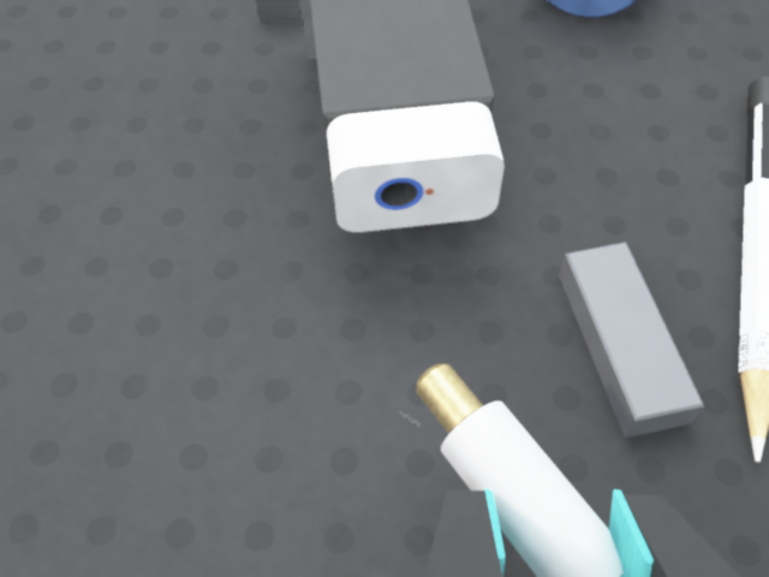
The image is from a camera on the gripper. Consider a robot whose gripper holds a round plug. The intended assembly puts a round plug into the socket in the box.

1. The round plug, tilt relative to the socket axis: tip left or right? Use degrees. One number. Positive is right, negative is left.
-27

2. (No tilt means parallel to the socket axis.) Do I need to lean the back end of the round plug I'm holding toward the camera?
Yes.

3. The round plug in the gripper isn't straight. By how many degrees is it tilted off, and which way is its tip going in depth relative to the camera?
4°, tip toward the camera

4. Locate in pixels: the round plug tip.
(429, 374)

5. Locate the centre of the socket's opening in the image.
(399, 194)

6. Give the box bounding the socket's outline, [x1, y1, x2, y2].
[380, 181, 417, 206]

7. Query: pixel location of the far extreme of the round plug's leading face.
(430, 380)

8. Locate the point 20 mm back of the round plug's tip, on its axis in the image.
(491, 451)

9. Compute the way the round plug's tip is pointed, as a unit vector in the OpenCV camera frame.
[-0.57, -0.69, 0.44]

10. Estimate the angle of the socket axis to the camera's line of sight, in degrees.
51

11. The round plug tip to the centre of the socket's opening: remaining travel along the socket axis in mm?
48 mm

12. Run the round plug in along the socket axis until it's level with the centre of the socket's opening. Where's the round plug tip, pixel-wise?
(399, 194)
